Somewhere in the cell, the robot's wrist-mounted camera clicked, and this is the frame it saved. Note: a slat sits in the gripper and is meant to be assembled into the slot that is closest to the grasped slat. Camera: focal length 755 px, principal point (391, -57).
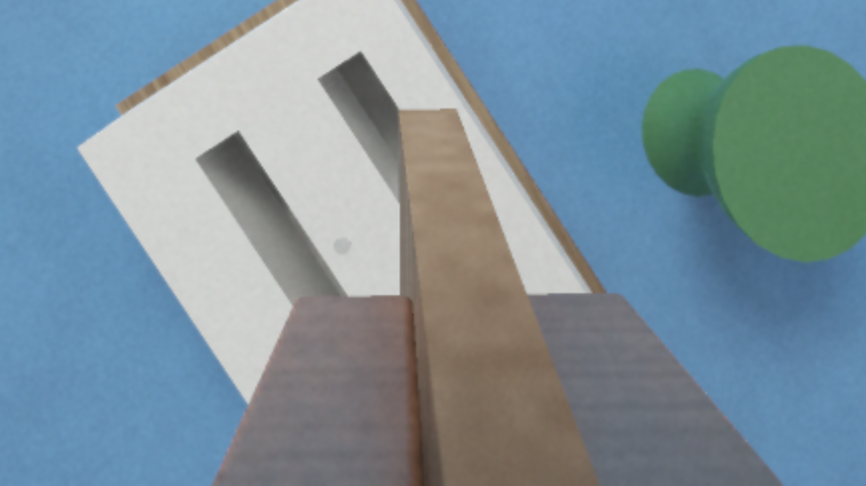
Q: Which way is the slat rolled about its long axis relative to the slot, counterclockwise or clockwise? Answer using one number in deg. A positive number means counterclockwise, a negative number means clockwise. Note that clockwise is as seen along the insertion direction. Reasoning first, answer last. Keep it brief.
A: Across its leading end, its midline runs from (400, 309) to (456, 308)
Matched to the slot, that would run from (404, 323) to (452, 293)
So it's rolled about 33° clockwise
Final answer: -33

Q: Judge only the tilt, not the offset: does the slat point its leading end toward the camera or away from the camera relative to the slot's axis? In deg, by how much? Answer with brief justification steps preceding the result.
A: Leading end at (428, 308)
10 mm back along its center line: (438, 385)
If it were straight, that would be at (436, 377)
The difference has a component of 8.6 px away from the camera
At about 13.55 px/mm, that's 8.6 / 13.55 = 0.6 mm
Its back end leans asin(0.6 / 10) = 3° that way, so its leading end points toward the camera
Final answer: toward, 3°

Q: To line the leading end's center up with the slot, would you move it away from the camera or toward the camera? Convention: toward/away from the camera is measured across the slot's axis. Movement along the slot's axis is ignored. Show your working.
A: Leading end at (428, 308), slot at (422, 192)
Gap along the axis ≈ 25.4 mm
Pushed straight in, it lands at (416, 202)
Its miss has a component of 9.2 px away from the camera
Scale that way ≈ 8.29 px/mm
Offset = 9.2 / 8.29 = 1.1 mm
Final answer: toward

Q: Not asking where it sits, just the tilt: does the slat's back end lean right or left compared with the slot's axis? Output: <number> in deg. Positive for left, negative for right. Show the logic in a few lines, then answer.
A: Leading end at (428, 308)
10 mm back along its center line: (438, 385)
If it were straight, that would be at (436, 377)
The difference has a component of 1.5 px right
At about 13.71 px/mm, that's 1.5 / 13.71 = 0.1 mm
Its back end leans asin(0.1 / 10) = 1° that way, so its leading end points left
Final answer: -1

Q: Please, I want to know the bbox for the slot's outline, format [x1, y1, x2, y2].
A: [317, 50, 527, 332]

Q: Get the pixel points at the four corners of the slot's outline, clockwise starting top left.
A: (317, 78), (360, 50), (527, 304), (484, 332)

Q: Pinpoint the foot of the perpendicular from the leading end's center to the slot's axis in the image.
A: (437, 294)
